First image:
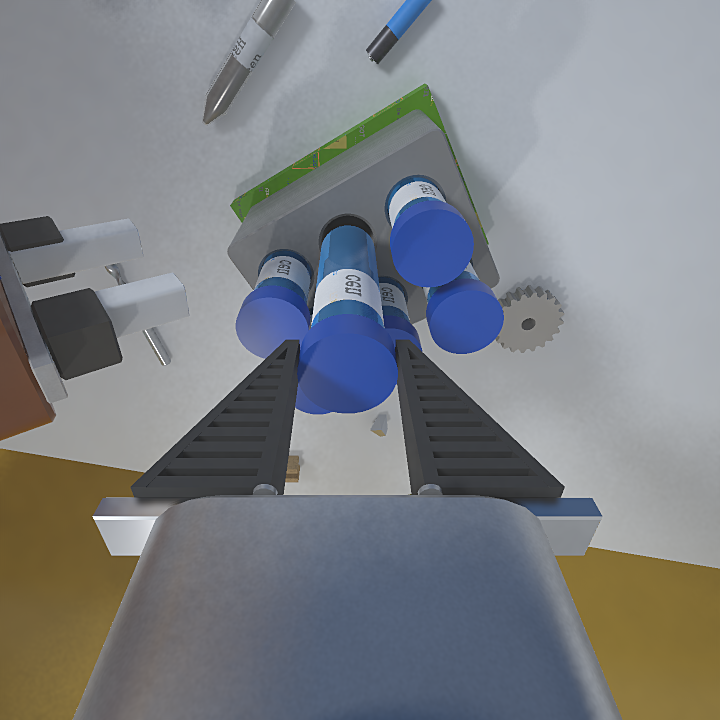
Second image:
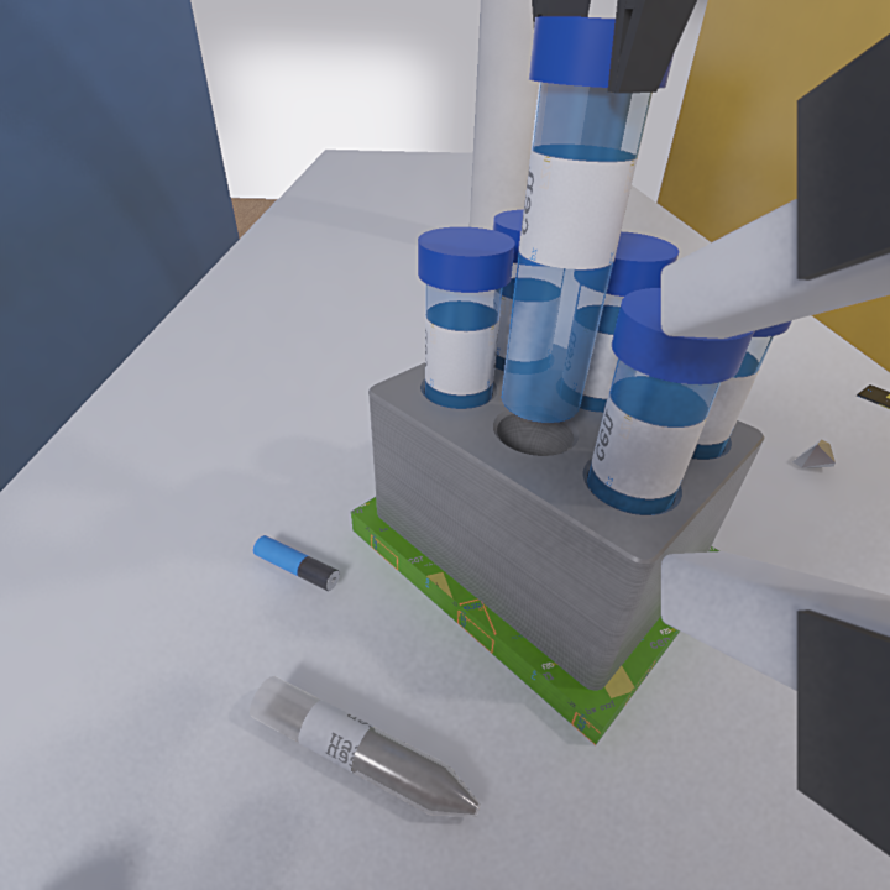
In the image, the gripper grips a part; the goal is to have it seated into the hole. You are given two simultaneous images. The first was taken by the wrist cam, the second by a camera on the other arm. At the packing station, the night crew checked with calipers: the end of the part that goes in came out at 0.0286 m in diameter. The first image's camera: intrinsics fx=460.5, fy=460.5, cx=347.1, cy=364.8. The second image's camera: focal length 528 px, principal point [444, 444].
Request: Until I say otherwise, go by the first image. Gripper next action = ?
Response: It's lined up and straight, so guide it straight in.
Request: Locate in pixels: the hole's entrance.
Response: [347, 243]
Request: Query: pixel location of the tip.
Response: [347, 251]
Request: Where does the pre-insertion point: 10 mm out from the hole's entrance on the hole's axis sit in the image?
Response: [347, 249]
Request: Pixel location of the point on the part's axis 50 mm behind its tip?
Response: [347, 294]
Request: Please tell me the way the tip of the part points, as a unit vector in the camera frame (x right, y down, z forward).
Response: [0.00, -0.59, 0.81]
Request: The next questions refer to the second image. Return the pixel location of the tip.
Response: [540, 402]
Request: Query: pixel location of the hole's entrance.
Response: [535, 429]
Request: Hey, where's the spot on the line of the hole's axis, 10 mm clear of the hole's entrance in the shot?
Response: [539, 407]
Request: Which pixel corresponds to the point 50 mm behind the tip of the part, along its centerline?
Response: [563, 266]
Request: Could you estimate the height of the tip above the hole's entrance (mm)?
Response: 12 mm
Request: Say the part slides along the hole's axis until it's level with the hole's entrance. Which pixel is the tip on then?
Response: [535, 429]
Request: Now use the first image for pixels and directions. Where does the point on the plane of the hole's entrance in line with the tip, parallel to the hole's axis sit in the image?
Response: [347, 243]
